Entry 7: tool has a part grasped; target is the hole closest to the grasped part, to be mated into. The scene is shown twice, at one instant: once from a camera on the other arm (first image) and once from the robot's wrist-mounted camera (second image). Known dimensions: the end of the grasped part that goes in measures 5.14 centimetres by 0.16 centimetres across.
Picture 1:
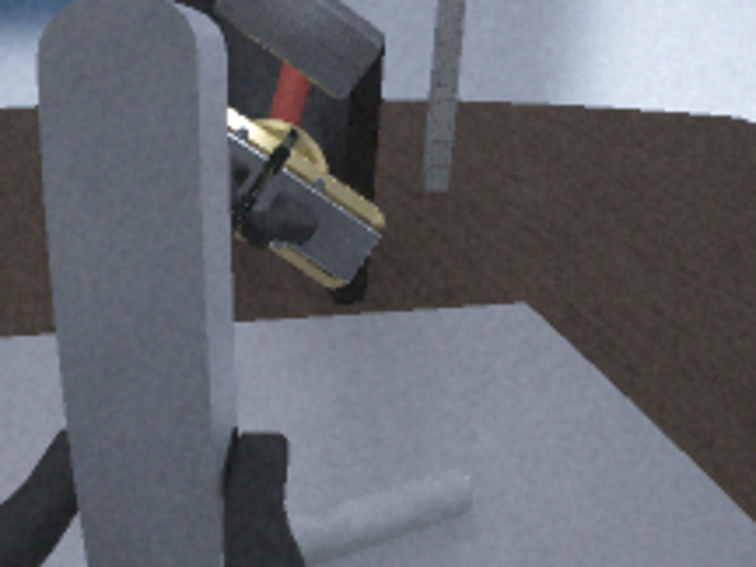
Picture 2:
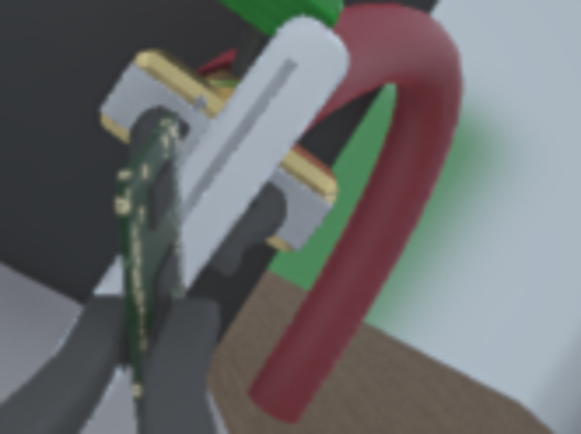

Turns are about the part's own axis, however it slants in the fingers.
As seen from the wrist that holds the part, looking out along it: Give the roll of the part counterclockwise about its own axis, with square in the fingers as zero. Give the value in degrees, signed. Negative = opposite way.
0
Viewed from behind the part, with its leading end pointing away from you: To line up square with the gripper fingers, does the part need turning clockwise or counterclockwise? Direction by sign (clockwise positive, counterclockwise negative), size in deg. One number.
0
